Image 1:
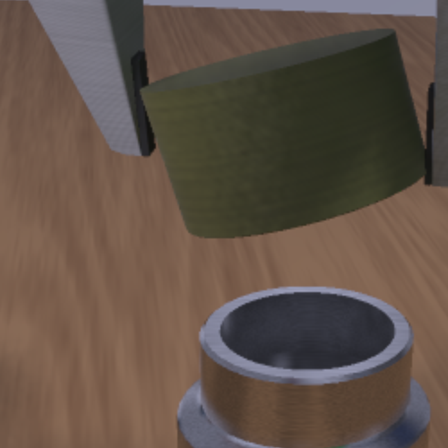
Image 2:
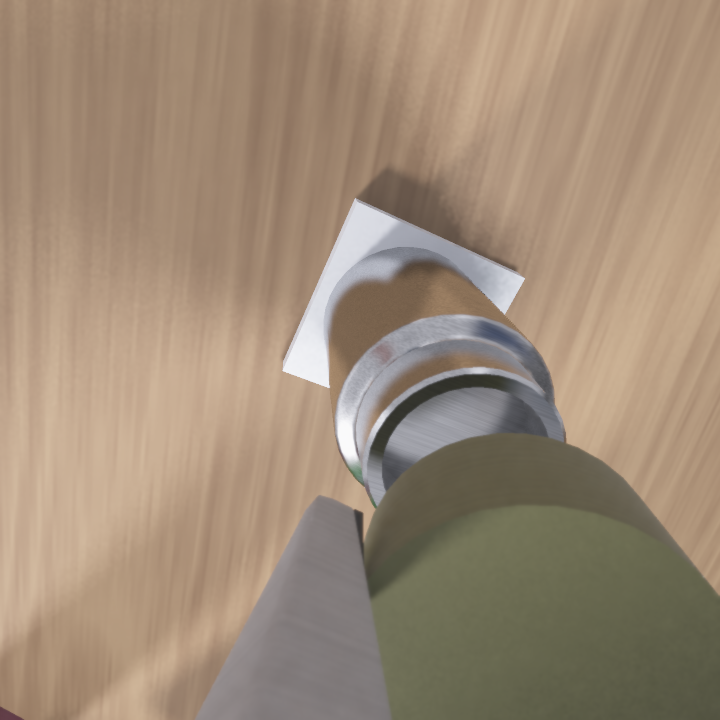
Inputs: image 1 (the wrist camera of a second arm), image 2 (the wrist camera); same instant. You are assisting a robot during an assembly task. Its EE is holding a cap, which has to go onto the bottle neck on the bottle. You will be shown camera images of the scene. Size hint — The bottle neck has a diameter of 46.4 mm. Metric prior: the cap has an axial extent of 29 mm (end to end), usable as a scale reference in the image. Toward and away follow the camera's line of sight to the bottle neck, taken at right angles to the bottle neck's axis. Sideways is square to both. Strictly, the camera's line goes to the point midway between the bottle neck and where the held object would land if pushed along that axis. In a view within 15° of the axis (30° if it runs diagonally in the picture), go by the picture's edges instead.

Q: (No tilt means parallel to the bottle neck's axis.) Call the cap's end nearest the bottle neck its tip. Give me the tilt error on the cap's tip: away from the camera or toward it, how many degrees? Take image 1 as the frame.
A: Toward the camera, 7°
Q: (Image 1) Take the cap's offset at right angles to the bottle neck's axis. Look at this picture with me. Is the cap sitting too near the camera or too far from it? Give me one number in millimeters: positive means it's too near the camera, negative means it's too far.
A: +2 mm
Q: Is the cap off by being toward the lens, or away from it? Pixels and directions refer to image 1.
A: Toward the lens, 2 mm.
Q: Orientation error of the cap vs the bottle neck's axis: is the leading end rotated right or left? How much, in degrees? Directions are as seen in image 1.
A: right, 17°
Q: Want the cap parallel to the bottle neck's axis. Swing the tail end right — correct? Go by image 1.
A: yes
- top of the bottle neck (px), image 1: (309, 328)
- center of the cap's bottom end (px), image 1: (310, 195)
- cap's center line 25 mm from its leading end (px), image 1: (276, 78)
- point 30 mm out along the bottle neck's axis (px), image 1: (311, 202)
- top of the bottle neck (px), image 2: (466, 464)
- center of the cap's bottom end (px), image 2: (508, 573)
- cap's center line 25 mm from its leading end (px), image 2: (529, 673)
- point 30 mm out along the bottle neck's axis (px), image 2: (510, 559)
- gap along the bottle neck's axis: 32 mm
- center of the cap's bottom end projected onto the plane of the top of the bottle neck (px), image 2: (462, 469)
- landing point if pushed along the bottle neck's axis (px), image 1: (307, 331)
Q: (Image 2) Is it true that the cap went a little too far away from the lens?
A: Yes
